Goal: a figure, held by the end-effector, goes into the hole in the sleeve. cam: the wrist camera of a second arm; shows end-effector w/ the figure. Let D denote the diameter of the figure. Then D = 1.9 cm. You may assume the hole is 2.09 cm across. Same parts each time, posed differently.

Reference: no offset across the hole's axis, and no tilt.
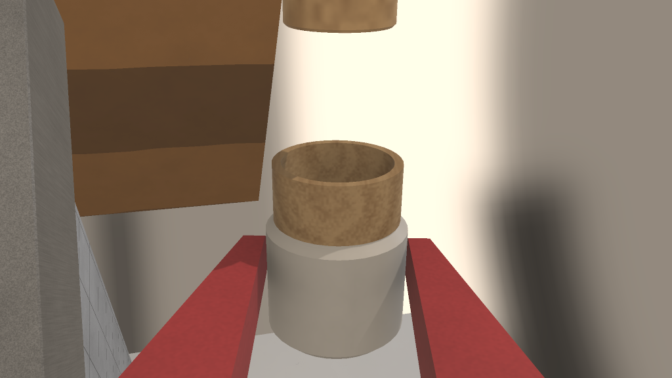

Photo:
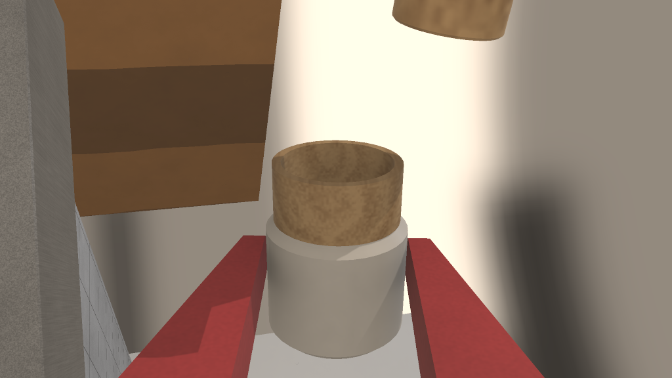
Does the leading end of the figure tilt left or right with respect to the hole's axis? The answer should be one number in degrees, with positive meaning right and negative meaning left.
-8
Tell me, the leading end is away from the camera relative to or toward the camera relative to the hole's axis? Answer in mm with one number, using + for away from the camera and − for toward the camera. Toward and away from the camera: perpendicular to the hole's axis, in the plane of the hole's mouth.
+2.2
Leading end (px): (446, 26)
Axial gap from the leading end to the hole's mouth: 24.2 mm

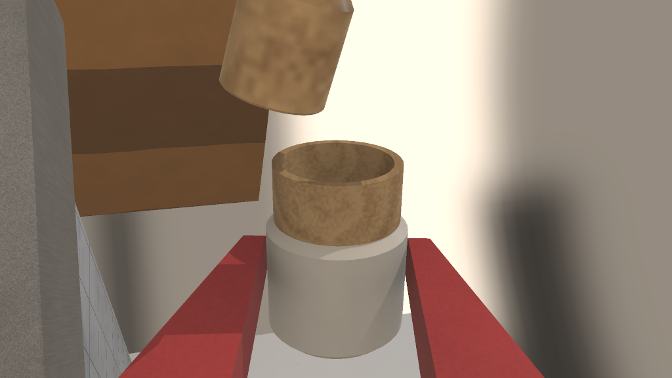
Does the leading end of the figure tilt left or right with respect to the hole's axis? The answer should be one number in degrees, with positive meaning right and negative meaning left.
-16
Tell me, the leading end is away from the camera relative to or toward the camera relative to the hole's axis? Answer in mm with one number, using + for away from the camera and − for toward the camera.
+0.6
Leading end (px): (272, 94)
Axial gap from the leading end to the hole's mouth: 12.2 mm

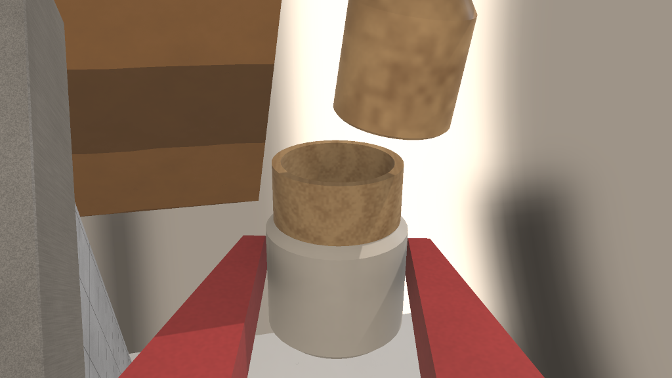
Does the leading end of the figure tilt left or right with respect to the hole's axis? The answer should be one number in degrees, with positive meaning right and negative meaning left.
-7
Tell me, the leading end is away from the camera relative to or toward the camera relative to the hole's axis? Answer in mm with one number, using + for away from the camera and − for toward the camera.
-9.7
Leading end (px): (391, 116)
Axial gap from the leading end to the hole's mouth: 11.4 mm

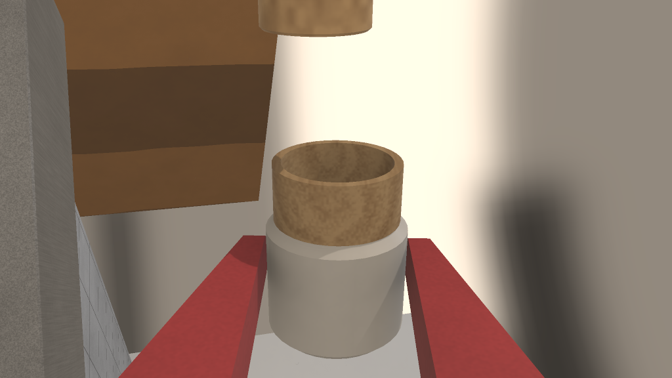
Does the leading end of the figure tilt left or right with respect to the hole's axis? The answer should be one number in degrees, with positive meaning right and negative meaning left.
0
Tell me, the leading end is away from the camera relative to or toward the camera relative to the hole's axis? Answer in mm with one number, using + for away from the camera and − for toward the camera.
-0.1
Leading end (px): (315, 28)
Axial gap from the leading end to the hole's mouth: 23.7 mm

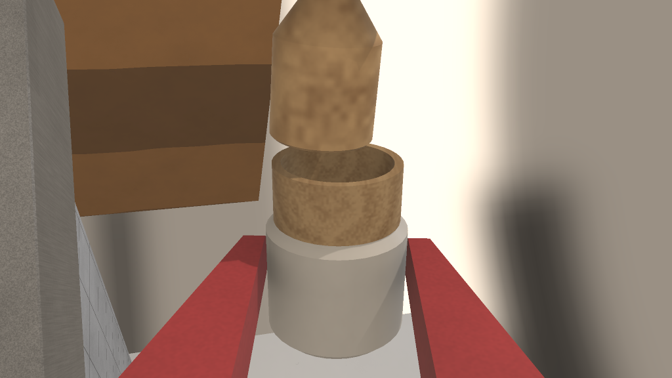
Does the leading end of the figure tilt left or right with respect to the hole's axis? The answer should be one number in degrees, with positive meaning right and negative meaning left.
-4
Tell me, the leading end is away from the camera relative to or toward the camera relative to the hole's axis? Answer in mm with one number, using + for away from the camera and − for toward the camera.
+2.1
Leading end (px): (320, 135)
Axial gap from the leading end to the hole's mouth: 4.1 mm

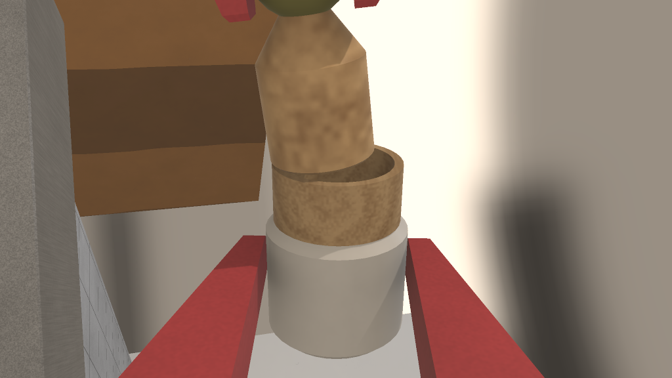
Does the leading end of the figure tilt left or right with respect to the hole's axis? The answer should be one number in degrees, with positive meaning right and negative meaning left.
+7
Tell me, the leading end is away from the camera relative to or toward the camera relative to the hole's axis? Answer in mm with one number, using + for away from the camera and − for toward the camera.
-0.2
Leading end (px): (322, 154)
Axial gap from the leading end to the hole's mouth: 1.3 mm

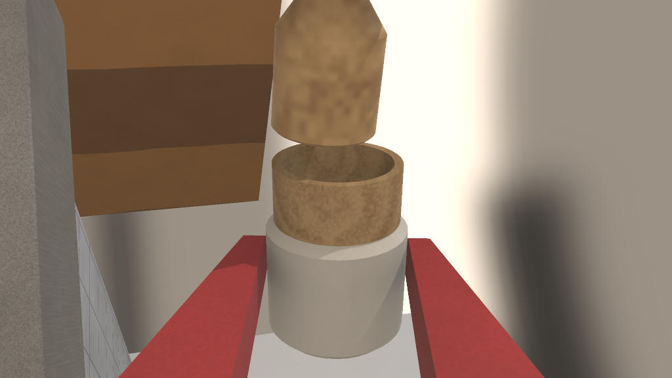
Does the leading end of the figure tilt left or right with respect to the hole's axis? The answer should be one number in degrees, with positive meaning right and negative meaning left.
-4
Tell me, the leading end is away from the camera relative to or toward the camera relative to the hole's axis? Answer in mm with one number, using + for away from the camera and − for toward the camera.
+1.2
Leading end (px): (323, 128)
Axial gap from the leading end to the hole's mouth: 5.8 mm
